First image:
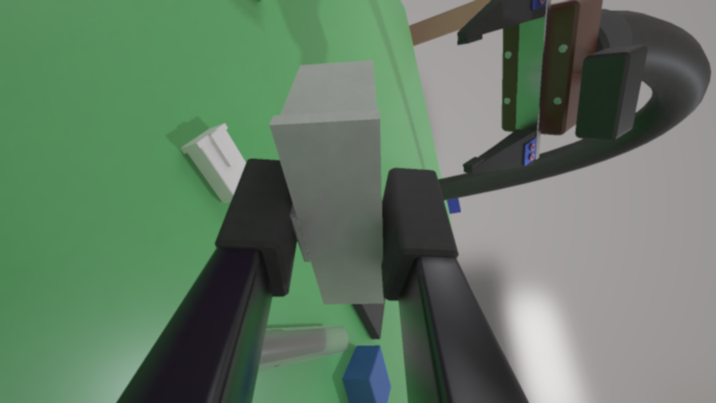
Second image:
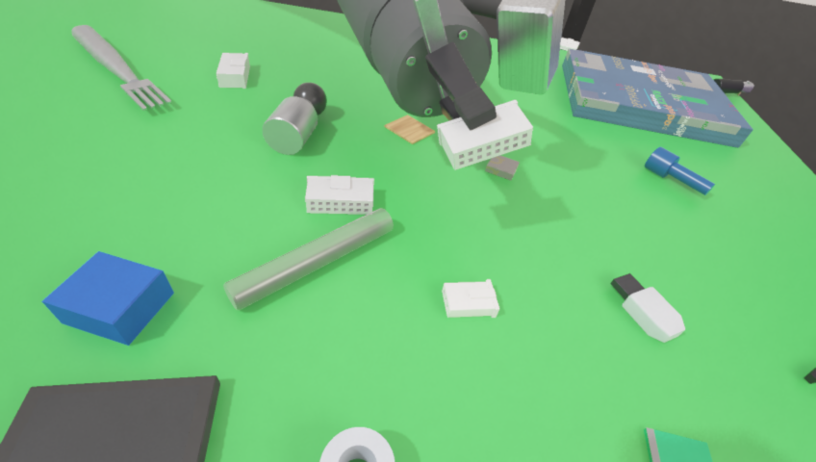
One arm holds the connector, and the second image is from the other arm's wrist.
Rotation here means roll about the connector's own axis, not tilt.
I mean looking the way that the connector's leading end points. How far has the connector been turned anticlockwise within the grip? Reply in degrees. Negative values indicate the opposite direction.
8.9
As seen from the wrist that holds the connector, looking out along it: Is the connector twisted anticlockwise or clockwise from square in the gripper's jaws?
anticlockwise
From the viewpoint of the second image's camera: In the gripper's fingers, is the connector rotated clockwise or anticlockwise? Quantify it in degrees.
clockwise, 8.9 degrees
